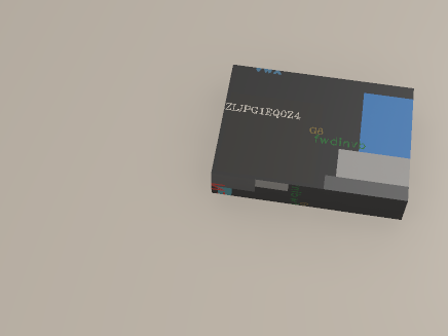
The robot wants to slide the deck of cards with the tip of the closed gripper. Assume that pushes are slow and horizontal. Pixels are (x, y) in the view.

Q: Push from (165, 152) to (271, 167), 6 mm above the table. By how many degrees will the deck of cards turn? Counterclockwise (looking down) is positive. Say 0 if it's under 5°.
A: 19
